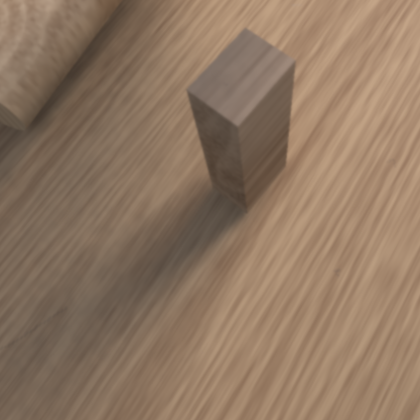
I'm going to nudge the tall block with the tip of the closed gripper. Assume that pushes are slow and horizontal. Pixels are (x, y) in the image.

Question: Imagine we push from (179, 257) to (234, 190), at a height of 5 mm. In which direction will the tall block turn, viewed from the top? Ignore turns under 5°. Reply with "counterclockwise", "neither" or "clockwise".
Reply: neither

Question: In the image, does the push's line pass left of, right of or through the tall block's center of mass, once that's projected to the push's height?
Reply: Through it
